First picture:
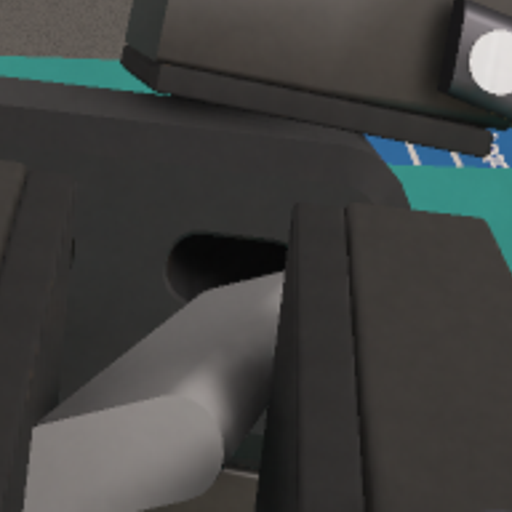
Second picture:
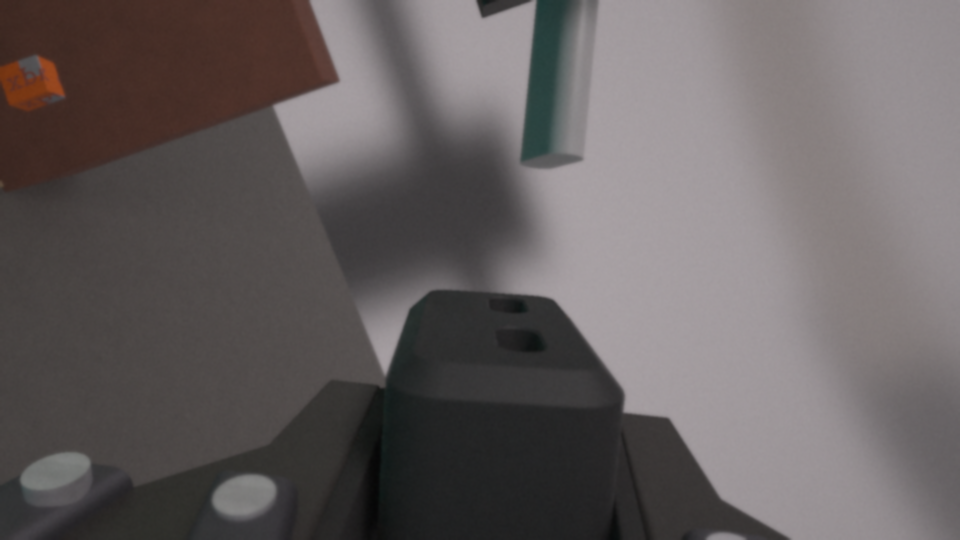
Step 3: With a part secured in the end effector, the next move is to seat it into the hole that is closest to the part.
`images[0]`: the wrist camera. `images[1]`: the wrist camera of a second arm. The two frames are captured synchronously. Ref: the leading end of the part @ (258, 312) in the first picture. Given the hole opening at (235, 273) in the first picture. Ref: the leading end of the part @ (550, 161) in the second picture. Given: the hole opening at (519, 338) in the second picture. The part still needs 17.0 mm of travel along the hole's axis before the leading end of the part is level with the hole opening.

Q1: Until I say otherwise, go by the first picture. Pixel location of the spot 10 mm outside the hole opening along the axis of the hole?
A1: (237, 307)
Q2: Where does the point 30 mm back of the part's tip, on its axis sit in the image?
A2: (135, 439)
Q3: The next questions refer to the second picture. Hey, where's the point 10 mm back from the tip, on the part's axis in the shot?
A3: (560, 54)
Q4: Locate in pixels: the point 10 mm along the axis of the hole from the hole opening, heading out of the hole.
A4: (528, 235)
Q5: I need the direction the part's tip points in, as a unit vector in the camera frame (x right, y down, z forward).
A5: [-0.10, 0.99, -0.04]
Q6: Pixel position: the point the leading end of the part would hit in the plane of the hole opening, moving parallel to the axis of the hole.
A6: (534, 341)
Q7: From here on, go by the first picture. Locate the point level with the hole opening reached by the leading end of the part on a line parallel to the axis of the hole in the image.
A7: (251, 253)
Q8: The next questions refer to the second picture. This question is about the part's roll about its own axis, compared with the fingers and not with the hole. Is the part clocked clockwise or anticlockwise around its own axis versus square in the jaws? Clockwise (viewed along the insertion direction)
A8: Anticlockwise
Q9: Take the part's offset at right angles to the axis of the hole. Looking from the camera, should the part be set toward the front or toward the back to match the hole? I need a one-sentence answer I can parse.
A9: It should be set toward the back.
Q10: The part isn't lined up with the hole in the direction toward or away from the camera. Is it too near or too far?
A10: Too near
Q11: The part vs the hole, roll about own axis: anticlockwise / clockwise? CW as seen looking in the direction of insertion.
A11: Anticlockwise
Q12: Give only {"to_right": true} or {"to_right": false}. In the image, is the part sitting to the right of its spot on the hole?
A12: {"to_right": true}
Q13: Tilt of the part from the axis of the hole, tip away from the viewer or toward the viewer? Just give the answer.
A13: Toward
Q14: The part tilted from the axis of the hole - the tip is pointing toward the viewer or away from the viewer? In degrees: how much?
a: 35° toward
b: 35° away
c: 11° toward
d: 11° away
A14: c
